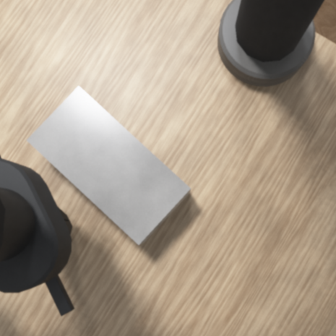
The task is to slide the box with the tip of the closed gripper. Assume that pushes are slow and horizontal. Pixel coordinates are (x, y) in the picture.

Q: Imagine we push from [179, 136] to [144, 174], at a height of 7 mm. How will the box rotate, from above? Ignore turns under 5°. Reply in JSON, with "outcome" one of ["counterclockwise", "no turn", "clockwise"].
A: {"outcome": "clockwise"}
